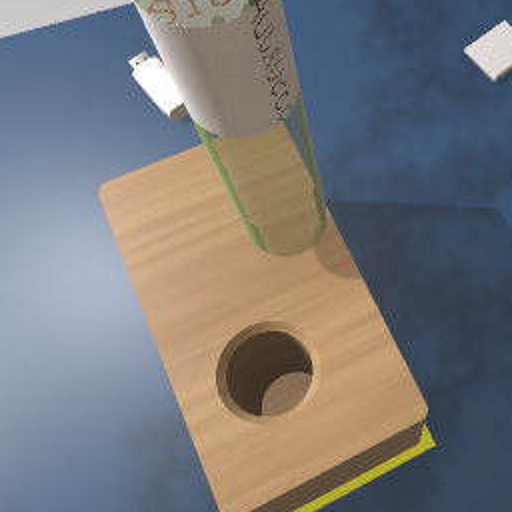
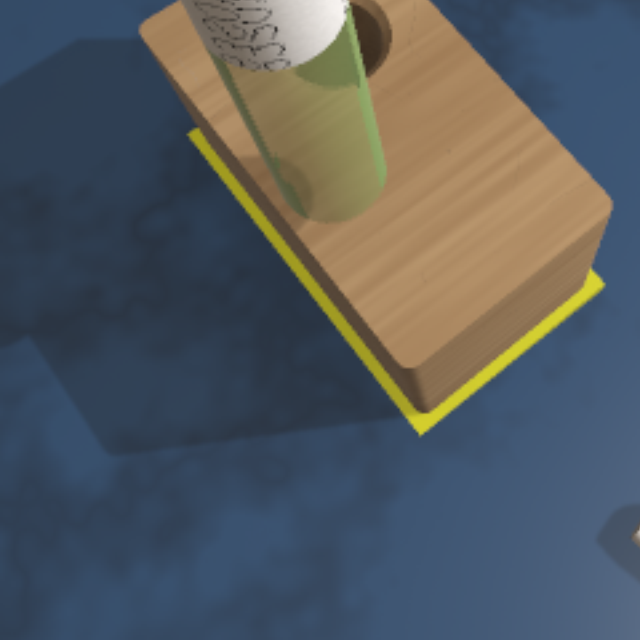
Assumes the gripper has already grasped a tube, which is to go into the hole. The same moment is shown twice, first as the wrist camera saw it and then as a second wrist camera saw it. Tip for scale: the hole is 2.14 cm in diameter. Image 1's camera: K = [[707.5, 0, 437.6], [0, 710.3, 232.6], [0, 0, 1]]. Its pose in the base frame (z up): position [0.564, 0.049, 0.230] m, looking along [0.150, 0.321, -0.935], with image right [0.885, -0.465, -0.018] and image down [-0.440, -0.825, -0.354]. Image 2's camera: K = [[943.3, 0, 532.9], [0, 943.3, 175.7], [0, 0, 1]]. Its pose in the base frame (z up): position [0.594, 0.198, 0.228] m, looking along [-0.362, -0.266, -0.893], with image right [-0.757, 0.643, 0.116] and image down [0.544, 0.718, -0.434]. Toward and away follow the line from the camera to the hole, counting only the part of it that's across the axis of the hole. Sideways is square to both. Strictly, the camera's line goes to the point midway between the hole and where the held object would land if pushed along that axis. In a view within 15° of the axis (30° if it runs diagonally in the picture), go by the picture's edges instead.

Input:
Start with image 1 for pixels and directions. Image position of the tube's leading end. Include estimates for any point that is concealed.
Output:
(287, 220)
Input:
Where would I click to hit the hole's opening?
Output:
(268, 371)
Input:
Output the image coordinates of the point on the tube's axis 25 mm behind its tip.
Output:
(271, 174)
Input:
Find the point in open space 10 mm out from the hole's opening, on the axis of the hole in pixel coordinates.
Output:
(261, 362)
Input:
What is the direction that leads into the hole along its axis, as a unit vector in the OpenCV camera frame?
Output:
[-0.05, 0.39, 0.92]
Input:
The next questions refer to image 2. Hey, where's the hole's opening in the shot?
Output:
(331, 37)
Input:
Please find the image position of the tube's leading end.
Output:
(333, 175)
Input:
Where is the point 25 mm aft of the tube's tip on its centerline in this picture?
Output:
(311, 115)
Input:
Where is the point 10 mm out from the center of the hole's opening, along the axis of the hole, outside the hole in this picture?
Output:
(324, 11)
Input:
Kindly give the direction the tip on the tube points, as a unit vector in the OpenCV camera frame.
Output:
[-0.05, 0.39, 0.92]
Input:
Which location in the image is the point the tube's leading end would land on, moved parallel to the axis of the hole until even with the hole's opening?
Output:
(340, 194)
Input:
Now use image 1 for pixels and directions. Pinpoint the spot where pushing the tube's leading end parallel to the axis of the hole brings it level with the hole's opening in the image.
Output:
(293, 236)
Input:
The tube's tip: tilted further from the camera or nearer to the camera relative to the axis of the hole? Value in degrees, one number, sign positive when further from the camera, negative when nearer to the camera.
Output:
0
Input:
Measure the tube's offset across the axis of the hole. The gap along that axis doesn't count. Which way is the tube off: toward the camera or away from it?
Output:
Away from the camera, 29.8 mm.
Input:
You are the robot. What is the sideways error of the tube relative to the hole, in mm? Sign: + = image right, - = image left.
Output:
+20.5 mm
